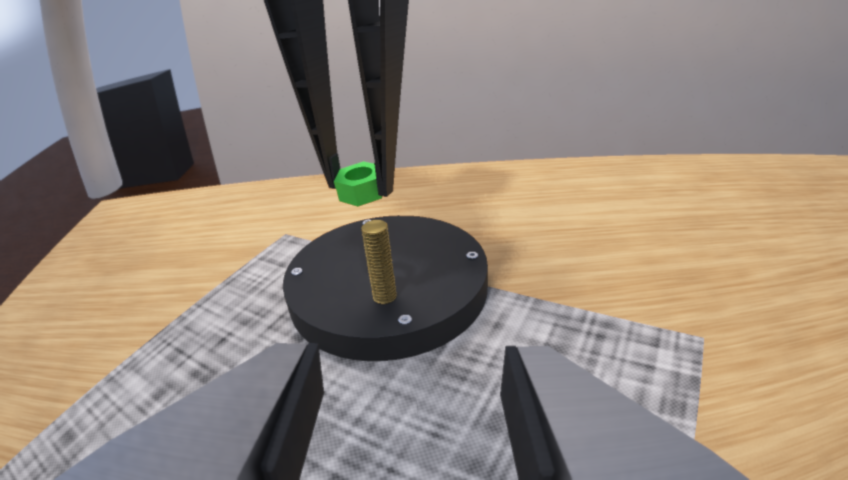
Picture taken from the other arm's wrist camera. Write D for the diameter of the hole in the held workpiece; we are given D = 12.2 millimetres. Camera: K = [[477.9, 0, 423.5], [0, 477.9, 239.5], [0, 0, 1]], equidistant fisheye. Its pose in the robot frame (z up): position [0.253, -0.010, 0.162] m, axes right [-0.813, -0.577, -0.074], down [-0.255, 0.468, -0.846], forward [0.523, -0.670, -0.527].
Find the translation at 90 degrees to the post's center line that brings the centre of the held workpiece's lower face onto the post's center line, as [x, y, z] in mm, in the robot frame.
[-4.0, -0.1, 0.0]

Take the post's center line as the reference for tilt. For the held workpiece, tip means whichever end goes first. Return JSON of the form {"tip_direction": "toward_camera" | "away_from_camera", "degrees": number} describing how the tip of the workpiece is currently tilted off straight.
{"tip_direction": "away_from_camera", "degrees": 3}

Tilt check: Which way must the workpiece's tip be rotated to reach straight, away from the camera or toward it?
The tip must be rotated 3° toward the camera.

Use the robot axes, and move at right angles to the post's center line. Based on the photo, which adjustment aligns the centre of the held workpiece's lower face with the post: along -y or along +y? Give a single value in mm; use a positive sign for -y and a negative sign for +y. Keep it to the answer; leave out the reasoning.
0

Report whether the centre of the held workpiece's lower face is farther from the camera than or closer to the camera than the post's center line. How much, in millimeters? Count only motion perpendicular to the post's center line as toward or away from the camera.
Farther, 3 mm

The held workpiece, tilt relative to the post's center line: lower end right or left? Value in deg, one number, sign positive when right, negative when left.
3

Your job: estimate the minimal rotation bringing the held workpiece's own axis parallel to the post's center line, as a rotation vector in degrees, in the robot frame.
[5, 0, 0]

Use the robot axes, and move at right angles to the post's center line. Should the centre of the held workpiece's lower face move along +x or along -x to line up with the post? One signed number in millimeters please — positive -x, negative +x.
4

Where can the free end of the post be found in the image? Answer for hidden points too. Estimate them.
(374, 225)

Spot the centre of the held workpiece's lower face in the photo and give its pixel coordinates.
(362, 193)

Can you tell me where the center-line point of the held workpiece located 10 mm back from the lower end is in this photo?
(358, 173)

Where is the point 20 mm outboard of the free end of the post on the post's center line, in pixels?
(368, 185)

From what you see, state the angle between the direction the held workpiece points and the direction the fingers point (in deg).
5°

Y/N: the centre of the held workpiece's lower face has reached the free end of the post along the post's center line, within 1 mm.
No

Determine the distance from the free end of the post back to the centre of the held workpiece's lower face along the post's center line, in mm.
15 mm

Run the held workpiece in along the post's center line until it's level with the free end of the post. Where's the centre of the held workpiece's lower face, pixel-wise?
(367, 223)
